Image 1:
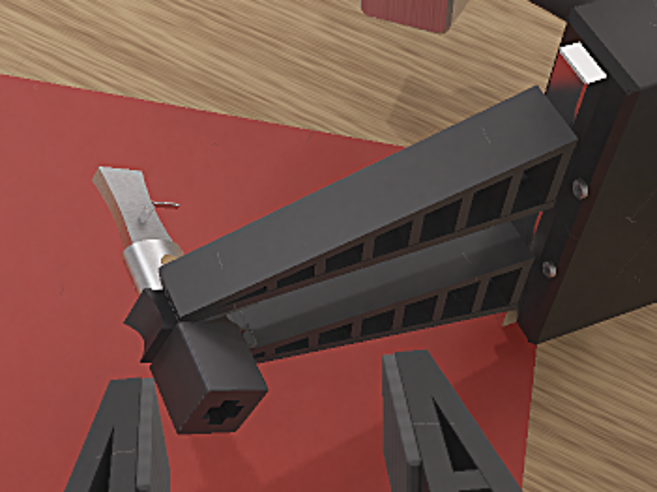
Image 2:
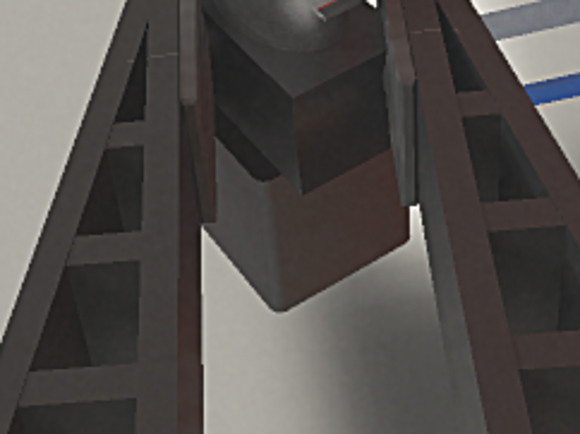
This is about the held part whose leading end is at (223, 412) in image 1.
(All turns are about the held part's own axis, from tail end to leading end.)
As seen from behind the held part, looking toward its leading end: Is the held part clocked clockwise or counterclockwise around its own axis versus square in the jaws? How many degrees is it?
Counterclockwise, 30 degrees
